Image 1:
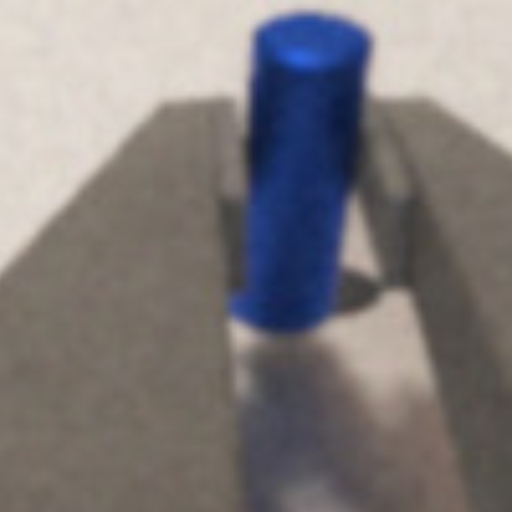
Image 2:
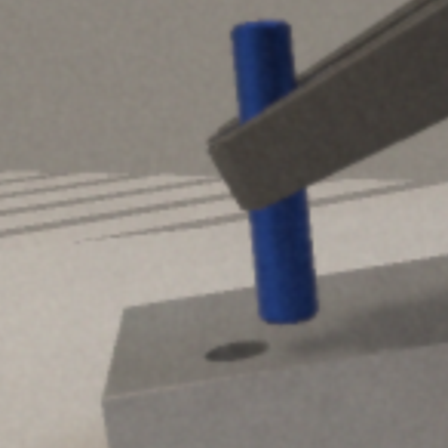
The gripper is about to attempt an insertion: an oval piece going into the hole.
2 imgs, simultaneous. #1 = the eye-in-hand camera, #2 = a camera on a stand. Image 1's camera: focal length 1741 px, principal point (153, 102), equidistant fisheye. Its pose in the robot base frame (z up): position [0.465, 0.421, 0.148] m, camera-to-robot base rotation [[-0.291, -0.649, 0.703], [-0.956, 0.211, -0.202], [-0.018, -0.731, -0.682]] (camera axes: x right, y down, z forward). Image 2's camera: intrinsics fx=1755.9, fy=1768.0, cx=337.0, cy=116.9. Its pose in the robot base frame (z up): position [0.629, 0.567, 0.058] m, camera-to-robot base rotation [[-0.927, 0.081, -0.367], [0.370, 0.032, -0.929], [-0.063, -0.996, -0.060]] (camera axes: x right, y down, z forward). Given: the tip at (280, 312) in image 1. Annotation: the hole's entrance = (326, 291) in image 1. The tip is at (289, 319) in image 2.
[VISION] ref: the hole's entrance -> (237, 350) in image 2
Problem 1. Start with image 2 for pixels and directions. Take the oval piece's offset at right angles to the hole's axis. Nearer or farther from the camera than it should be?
nearer
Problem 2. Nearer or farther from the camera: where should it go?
farther
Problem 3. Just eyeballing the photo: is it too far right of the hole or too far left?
It's too far right.
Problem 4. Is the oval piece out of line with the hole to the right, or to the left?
right
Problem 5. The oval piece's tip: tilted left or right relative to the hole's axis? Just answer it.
Left
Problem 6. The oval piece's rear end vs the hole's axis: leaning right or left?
Right
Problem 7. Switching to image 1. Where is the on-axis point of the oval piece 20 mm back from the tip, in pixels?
(299, 155)
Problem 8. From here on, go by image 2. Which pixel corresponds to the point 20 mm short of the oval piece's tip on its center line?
(271, 142)
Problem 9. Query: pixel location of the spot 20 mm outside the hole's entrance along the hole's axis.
(210, 179)
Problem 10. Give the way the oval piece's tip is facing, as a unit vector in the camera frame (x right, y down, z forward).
[0.10, 0.99, 0.01]
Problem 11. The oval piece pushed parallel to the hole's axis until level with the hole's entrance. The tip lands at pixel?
(294, 349)
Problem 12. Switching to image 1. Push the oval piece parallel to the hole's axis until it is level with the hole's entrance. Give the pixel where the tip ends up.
(278, 338)
